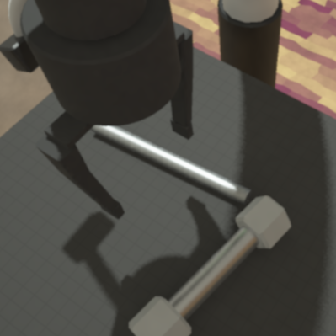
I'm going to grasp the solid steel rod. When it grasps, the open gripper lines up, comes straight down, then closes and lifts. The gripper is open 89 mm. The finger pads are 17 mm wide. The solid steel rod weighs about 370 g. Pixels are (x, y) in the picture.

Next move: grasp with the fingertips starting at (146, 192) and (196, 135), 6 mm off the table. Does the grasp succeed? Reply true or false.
true
